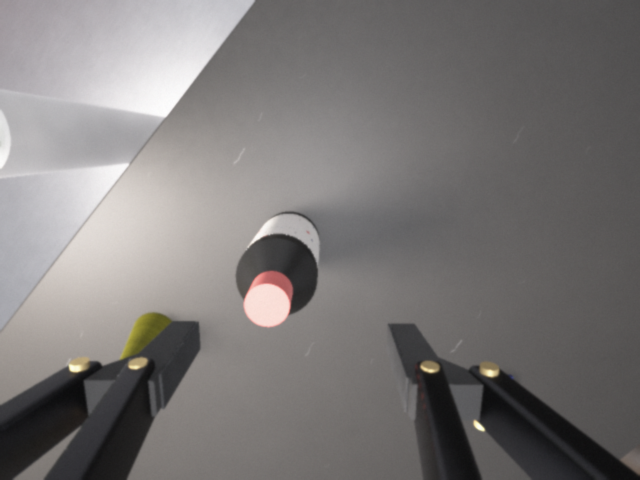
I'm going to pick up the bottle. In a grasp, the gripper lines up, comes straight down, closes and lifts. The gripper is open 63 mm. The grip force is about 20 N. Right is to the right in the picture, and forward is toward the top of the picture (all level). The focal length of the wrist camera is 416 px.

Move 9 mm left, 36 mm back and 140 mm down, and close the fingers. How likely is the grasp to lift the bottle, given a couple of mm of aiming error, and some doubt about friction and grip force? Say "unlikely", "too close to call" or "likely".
too close to call

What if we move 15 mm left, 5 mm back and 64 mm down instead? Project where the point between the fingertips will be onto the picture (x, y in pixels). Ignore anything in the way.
[273, 287]

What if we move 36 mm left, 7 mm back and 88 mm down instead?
[239, 274]

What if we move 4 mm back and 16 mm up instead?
[289, 371]
